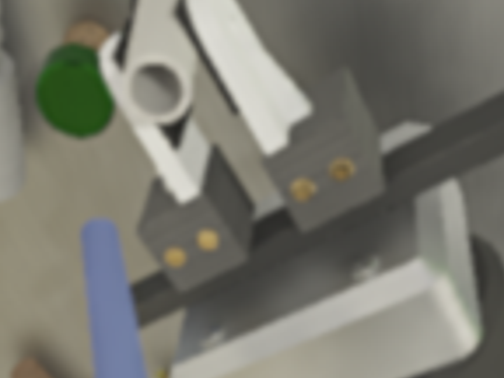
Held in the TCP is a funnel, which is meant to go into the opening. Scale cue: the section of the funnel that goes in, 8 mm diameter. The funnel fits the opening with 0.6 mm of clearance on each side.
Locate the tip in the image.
[99, 233]
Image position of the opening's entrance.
[156, 90]
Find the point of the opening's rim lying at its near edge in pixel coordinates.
[161, 63]
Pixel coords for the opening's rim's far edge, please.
[151, 115]
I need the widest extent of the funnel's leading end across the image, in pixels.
38 px
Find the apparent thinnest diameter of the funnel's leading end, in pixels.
31 px
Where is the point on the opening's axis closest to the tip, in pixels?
[145, 152]
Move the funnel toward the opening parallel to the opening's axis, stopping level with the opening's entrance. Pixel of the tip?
[111, 171]
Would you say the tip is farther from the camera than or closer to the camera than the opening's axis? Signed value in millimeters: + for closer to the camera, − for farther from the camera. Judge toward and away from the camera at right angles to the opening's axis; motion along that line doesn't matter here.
-17
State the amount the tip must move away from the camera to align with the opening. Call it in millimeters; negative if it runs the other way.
-17
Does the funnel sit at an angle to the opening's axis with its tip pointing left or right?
left
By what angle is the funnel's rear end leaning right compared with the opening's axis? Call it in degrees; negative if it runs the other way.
13
